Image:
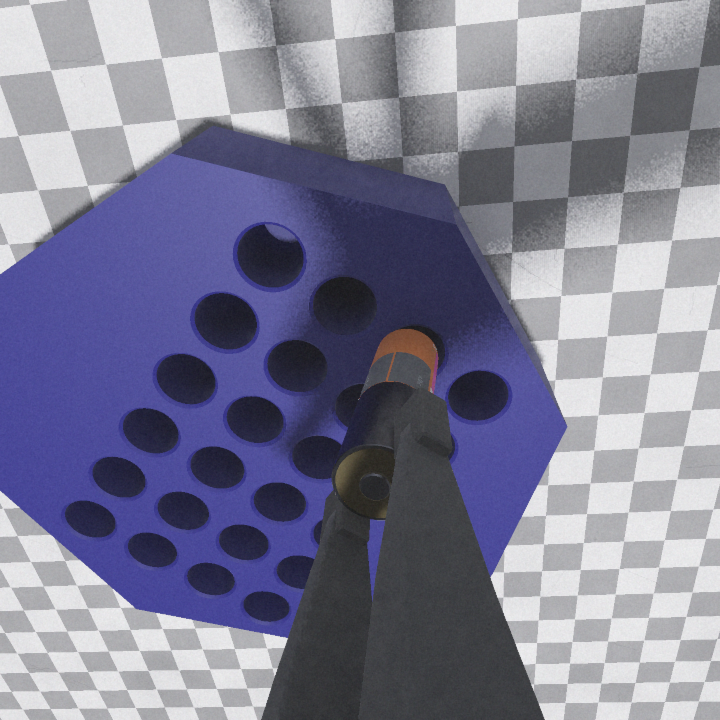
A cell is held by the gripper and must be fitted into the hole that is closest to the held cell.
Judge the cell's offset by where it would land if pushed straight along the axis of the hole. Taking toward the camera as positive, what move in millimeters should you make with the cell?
-2.5 mm
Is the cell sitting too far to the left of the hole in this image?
Yes
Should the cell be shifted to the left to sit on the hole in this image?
No
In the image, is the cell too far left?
Yes
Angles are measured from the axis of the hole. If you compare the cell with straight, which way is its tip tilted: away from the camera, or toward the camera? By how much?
Away from the camera, 7 degrees
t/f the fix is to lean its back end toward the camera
false
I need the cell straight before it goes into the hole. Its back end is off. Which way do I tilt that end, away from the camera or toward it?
Away from the camera.
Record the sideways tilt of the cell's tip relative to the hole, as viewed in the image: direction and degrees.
Right, 6°
